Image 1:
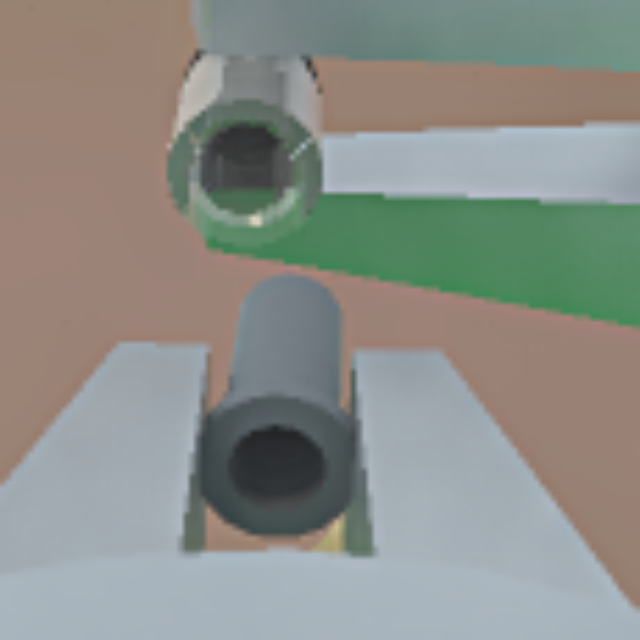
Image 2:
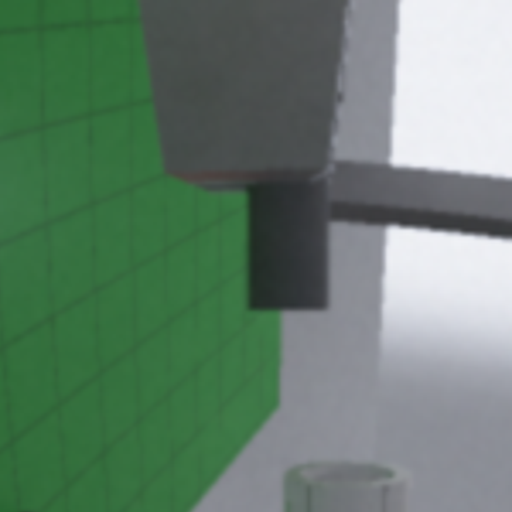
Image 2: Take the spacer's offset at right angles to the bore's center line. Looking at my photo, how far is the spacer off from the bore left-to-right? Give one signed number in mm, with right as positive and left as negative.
-6 mm
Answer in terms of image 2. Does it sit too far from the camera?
No.
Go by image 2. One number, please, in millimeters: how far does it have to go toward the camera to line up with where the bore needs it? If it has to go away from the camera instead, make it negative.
-4 mm
